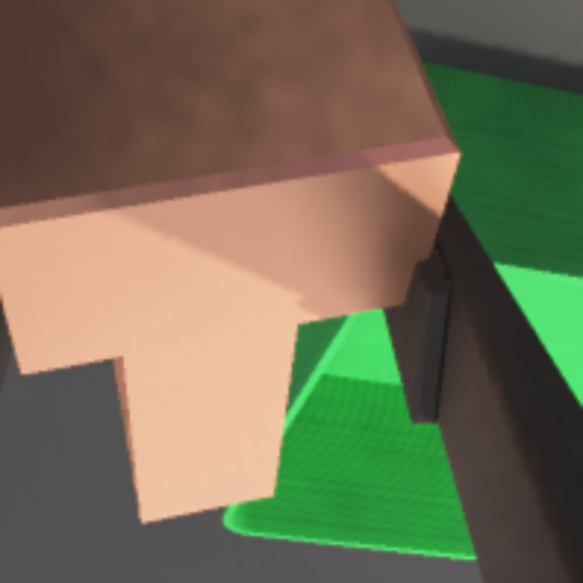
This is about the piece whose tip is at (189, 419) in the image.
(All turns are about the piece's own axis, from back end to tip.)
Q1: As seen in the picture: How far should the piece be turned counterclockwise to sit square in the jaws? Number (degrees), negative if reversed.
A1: -12.0
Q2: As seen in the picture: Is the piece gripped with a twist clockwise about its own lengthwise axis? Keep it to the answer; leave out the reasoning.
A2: No
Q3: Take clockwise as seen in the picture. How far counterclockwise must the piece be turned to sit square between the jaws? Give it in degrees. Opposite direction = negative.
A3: -12.0
